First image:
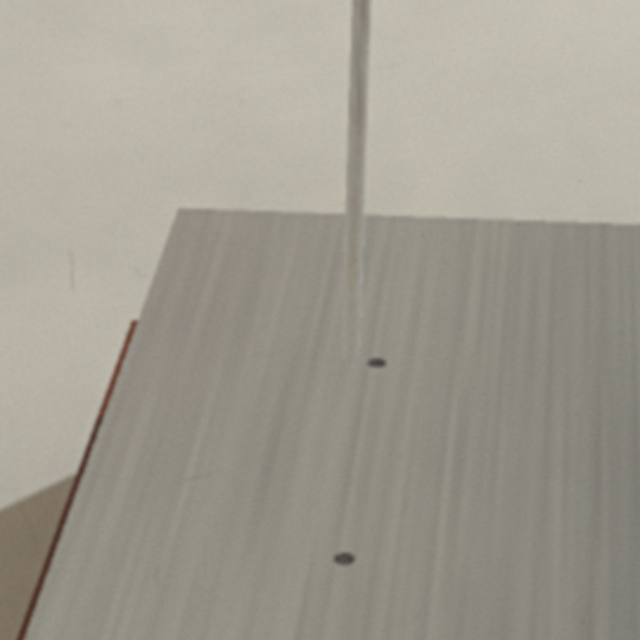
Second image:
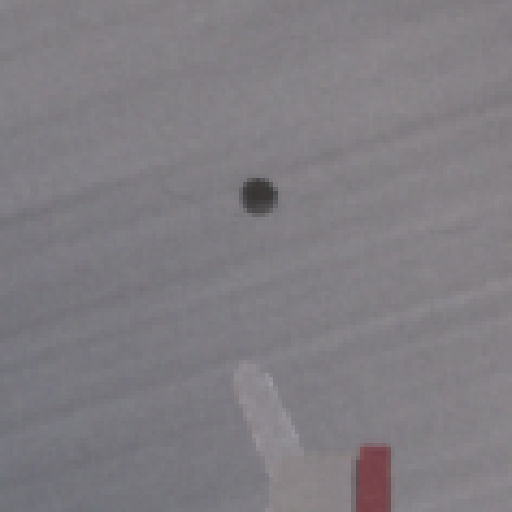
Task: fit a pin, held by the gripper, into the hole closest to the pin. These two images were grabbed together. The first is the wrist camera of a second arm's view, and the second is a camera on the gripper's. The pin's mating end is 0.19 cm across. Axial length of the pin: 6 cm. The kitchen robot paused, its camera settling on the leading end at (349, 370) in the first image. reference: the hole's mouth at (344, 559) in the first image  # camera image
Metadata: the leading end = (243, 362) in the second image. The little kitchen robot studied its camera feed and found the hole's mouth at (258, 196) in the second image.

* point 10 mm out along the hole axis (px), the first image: (344, 477)
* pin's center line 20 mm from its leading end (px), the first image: (355, 179)
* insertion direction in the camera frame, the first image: [-0.04, 0.93, 0.37]
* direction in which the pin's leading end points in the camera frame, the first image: [-0.05, 0.98, 0.18]
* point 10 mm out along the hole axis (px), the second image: (250, 261)
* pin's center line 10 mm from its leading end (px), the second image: (272, 432)
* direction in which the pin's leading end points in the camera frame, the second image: [-0.20, -0.38, 0.90]
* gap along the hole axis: 23 mm
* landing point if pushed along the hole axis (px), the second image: (262, 204)
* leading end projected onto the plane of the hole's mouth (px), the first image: (349, 558)

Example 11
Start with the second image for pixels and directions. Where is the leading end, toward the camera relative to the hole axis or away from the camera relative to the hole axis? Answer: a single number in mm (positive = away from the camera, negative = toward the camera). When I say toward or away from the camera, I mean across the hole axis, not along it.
0

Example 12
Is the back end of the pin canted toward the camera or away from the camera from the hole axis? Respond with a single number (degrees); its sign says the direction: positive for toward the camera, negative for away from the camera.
5

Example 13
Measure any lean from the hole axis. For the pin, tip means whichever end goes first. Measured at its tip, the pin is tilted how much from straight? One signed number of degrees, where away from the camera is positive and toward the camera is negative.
+5°

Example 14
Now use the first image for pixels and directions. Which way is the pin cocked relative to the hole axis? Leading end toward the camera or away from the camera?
toward

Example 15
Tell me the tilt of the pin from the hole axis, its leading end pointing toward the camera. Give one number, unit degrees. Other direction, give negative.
12
